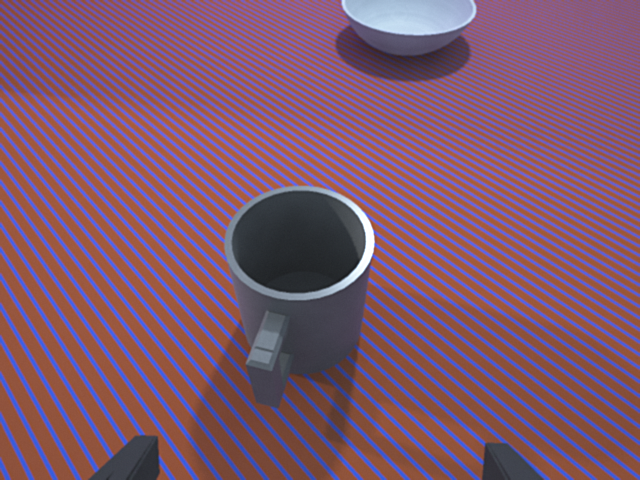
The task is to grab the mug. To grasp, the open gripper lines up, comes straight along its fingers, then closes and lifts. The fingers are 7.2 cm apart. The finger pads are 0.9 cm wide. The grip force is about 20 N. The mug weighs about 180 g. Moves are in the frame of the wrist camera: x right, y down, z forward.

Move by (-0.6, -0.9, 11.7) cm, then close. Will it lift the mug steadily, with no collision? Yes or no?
Yes

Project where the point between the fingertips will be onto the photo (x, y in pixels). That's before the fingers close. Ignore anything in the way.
(308, 322)

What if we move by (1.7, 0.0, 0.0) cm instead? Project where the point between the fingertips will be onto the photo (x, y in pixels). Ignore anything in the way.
(398, 458)

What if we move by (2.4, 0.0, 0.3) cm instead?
(427, 451)

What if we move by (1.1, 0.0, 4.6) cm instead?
(355, 390)
